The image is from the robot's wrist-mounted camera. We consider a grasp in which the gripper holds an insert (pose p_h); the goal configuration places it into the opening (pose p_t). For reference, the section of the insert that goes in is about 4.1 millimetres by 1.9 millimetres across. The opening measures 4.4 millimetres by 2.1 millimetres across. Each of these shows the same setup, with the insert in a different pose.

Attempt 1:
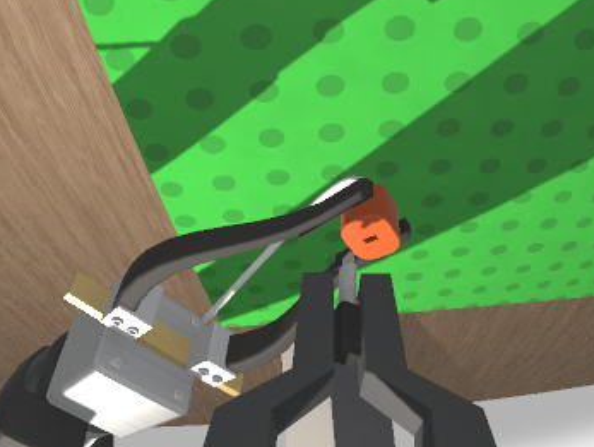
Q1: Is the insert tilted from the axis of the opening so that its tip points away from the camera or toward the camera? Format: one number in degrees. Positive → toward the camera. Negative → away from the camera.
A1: 0.0
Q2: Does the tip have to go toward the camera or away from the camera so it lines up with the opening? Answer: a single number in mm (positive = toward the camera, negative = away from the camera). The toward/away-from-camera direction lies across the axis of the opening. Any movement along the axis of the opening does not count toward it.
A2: -1
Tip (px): (348, 256)
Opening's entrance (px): (370, 239)
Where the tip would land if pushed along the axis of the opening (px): (348, 236)

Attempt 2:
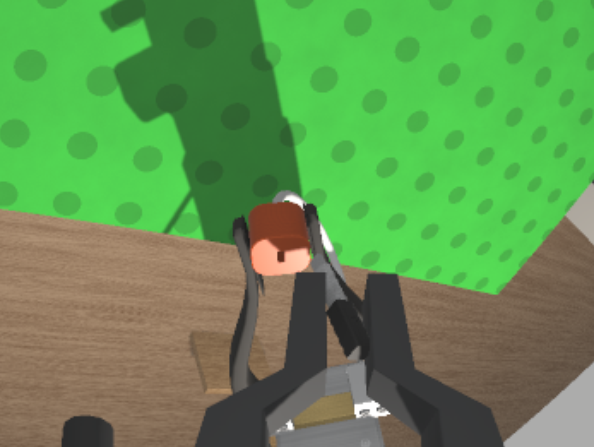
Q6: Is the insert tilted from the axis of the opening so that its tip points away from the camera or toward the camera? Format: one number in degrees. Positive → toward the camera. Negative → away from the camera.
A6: 1.0
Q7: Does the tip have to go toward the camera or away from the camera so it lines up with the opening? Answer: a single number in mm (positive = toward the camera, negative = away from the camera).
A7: 1
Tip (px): (315, 258)
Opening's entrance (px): (281, 257)
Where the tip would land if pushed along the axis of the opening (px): (315, 255)

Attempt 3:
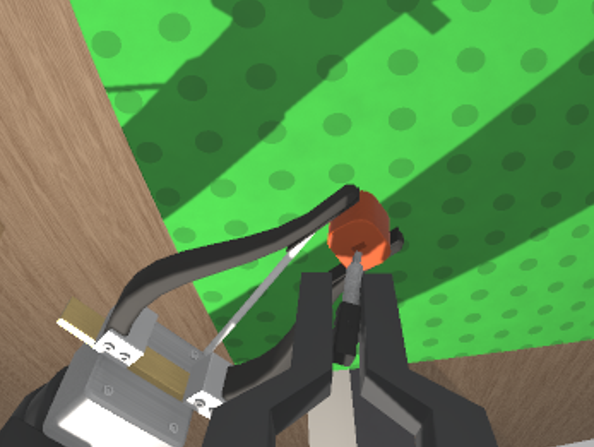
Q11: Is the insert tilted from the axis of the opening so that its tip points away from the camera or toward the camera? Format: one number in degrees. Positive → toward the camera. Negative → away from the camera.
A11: 8.1
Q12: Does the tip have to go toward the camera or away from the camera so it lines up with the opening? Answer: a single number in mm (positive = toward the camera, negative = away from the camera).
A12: 3
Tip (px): (356, 255)
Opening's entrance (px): (358, 247)
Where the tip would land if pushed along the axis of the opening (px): (356, 254)

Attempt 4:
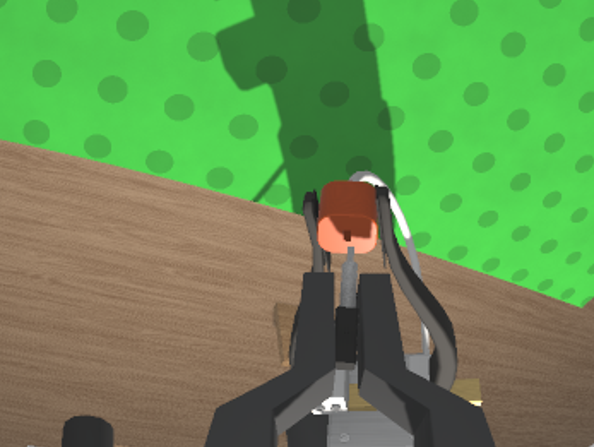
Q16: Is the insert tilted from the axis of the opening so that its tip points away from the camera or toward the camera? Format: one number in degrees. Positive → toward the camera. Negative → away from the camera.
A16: 12.0
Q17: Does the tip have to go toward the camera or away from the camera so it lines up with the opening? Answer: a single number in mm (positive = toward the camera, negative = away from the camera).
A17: 2
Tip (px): (350, 250)
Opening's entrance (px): (347, 235)
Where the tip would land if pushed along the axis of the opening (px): (351, 241)

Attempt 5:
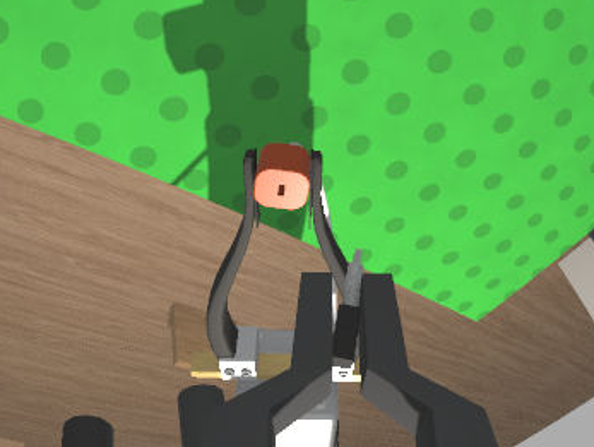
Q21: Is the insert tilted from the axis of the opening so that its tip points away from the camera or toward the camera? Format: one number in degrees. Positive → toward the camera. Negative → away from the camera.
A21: 9.3
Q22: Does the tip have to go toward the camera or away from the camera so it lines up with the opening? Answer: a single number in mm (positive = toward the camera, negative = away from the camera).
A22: 5
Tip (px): (357, 253)
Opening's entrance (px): (281, 190)
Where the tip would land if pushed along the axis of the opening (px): (353, 202)

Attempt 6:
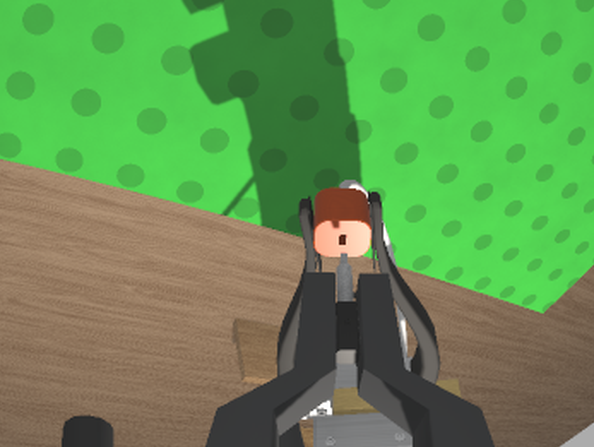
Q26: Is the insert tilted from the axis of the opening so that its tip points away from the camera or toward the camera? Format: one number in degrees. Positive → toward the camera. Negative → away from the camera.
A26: 0.0
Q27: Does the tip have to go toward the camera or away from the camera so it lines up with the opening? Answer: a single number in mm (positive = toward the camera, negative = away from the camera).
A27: 0
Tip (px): (343, 257)
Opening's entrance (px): (342, 239)
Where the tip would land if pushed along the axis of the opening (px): (342, 239)

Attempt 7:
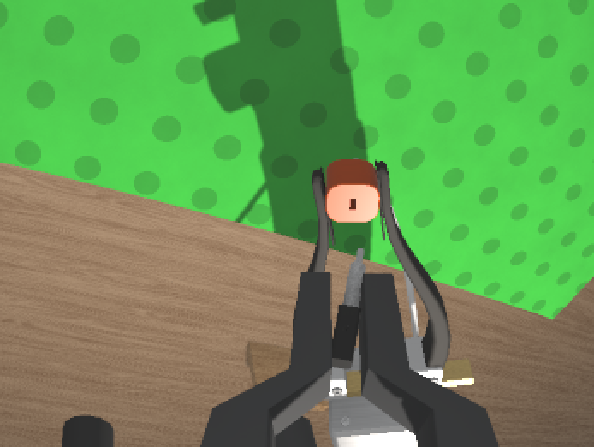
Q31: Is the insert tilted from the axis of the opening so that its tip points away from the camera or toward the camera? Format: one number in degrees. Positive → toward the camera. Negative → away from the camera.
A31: 12.8
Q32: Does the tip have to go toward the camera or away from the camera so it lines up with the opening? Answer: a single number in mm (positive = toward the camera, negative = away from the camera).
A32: 0
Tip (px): (360, 252)
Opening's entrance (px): (352, 204)
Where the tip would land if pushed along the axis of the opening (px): (355, 203)

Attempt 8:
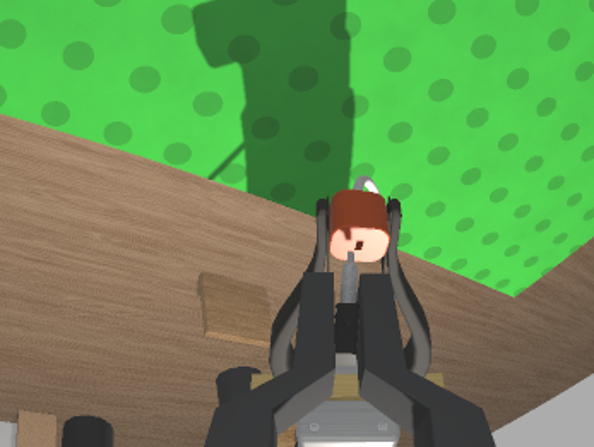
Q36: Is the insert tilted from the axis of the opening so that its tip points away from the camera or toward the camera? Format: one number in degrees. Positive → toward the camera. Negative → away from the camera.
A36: -1.9
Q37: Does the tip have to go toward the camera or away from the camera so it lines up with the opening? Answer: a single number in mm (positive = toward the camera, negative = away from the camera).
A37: 0
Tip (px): (350, 255)
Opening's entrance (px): (359, 245)
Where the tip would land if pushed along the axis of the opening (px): (350, 244)
